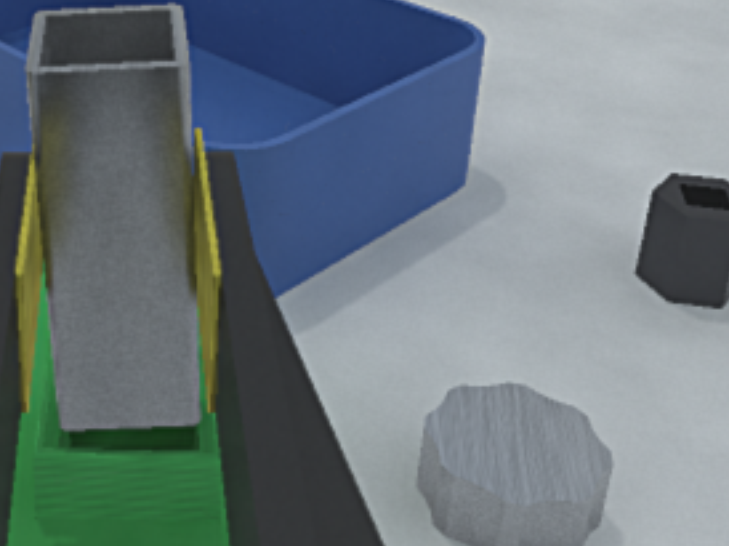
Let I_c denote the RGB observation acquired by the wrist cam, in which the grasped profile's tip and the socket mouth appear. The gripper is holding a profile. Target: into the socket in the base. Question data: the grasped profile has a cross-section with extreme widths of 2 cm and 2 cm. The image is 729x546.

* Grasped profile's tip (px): [128, 380]
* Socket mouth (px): [130, 393]
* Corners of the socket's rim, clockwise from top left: [67, 349], [196, 352], [199, 442], [57, 438]
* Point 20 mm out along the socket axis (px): [130, 284]
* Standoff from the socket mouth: 7 mm
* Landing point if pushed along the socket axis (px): [128, 419]
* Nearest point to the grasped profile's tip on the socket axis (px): [130, 355]
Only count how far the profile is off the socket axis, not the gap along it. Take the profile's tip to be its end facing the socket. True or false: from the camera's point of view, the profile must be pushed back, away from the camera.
True
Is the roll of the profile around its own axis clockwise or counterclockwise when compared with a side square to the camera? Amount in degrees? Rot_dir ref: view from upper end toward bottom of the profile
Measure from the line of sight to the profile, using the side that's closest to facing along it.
2 deg clockwise
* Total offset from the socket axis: 6 mm
